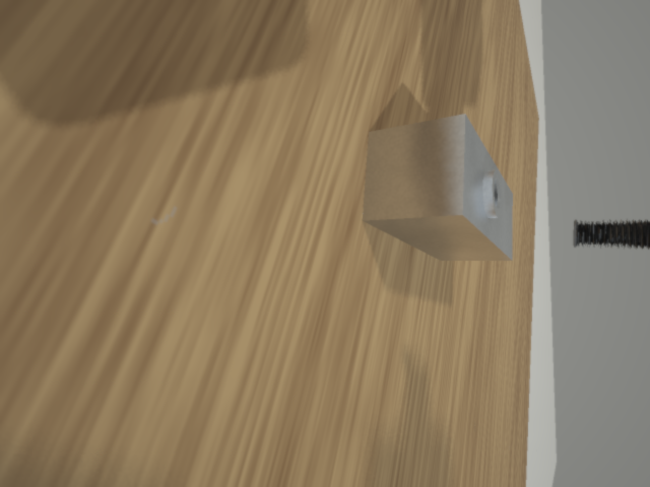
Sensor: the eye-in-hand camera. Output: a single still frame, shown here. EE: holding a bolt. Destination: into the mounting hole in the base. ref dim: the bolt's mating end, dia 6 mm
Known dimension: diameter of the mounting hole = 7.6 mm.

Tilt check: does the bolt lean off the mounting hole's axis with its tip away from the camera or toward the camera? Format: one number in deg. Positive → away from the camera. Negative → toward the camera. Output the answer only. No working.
0
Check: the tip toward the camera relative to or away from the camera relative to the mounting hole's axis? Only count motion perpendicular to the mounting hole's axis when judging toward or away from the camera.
Toward
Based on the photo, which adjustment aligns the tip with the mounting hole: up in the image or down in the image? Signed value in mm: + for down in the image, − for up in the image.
-10.6
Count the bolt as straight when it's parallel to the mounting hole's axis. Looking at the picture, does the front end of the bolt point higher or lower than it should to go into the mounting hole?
higher
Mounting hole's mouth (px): (497, 193)
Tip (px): (574, 233)
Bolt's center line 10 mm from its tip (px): (634, 234)
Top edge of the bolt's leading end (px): (574, 219)
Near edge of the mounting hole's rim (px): (494, 193)
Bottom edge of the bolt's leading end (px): (573, 247)
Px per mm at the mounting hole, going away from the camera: 0.7
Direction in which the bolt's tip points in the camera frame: [-0.84, -0.02, 0.55]
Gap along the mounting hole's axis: 19.4 mm
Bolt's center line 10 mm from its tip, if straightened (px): (634, 231)
